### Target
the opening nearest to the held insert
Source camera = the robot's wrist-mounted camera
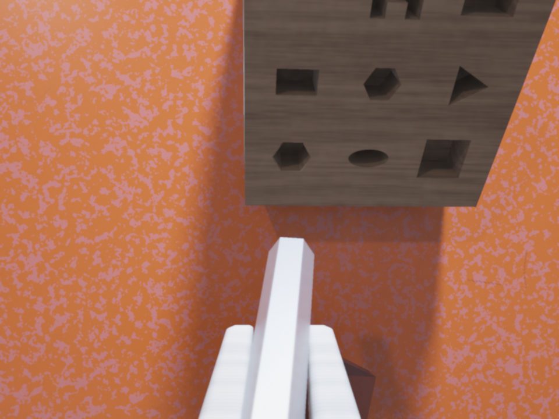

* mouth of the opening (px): (292, 157)
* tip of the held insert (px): (291, 253)
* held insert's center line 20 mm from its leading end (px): (282, 331)
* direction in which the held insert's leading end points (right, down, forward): [0.10, -0.59, 0.80]
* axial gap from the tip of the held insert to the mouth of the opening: 36 mm
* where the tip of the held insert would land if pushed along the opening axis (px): (282, 163)

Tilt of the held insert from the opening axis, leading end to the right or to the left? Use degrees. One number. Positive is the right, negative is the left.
8.3

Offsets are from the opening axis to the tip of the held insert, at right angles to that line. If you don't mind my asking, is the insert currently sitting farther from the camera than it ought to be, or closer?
farther

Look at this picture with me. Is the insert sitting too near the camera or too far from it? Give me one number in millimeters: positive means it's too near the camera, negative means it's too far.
-2 mm
